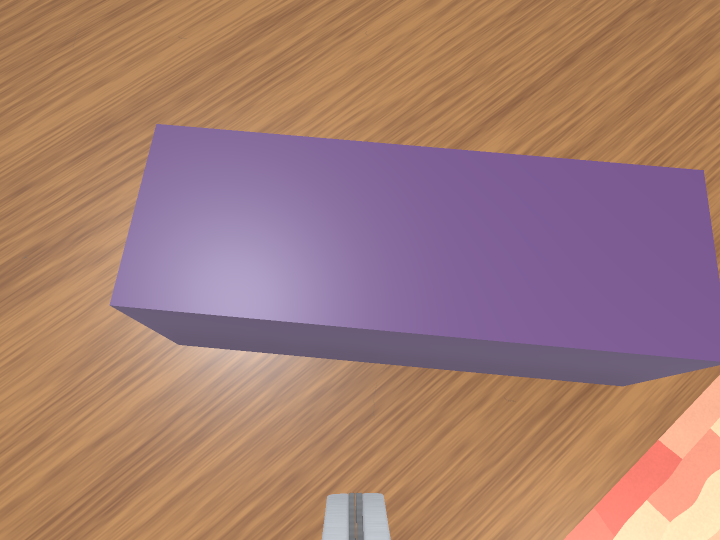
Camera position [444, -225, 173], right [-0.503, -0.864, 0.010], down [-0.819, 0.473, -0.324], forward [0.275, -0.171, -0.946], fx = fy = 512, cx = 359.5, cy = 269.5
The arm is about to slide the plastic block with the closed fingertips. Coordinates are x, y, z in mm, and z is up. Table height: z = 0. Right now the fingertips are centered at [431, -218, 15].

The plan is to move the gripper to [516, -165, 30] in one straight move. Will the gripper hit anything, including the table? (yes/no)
no

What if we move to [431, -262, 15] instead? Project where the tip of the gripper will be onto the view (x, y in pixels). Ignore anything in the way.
[484, 417]

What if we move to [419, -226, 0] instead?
[398, 518]

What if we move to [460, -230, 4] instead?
[343, 389]
